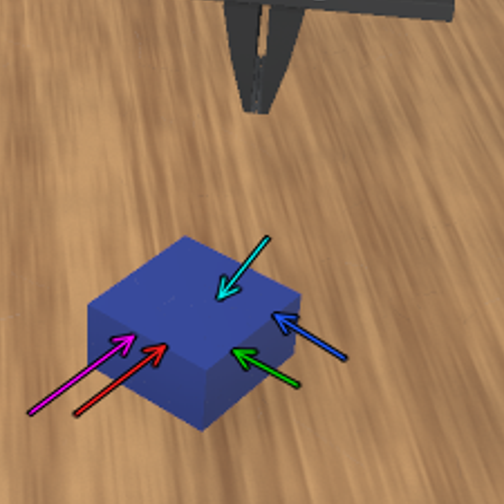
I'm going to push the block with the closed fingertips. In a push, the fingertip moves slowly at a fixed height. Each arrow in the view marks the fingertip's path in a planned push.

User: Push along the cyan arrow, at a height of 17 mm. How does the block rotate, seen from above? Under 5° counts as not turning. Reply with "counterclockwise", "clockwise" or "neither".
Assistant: neither

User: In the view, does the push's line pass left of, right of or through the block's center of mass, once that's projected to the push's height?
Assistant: Through it

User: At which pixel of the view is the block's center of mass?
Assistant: [193, 329]

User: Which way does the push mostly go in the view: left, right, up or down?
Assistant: down
